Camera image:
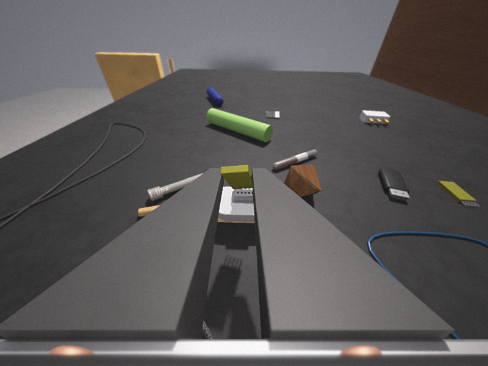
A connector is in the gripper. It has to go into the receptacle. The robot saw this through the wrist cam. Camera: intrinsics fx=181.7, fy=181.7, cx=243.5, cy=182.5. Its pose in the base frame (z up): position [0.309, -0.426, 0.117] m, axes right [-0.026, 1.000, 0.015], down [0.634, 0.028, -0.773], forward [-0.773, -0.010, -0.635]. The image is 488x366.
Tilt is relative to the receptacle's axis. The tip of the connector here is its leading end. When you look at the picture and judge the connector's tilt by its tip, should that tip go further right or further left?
The tip should go further left.
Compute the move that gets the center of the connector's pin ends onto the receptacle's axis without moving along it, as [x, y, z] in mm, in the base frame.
[0.0, 0.0, 0.0]
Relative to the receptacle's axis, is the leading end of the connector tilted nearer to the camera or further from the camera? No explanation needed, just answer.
Further
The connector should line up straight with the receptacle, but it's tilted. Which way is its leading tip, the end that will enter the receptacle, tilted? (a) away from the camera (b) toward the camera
a
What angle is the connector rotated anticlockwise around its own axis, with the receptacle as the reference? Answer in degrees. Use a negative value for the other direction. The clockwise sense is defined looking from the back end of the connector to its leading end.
+2
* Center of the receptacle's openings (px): (245, 192)
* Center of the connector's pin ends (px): (245, 189)
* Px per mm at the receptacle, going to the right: 1.5
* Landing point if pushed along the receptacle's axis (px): (245, 192)
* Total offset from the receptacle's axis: 0.0 mm
